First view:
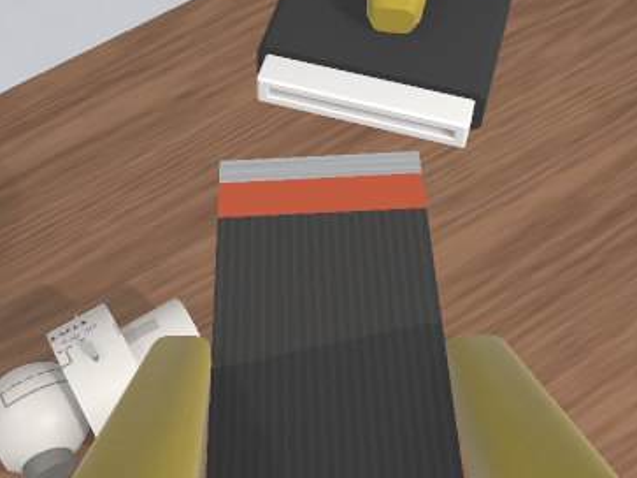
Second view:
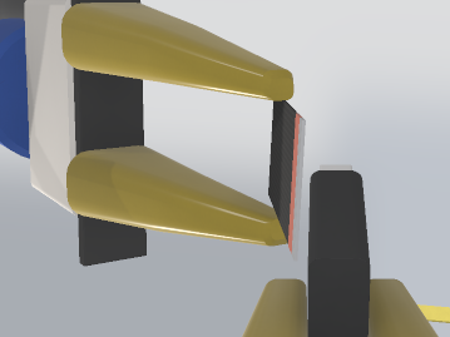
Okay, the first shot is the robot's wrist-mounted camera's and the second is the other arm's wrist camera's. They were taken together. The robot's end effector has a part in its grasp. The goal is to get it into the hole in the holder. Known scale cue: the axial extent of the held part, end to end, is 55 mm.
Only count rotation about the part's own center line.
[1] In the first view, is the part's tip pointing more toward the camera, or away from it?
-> away
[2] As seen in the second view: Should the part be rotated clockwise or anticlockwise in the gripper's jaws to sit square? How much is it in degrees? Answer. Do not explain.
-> anticlockwise, 4°
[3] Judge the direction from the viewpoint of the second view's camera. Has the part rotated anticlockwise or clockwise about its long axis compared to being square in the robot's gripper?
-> clockwise
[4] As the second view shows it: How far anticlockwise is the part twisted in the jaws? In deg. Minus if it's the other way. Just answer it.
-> -4
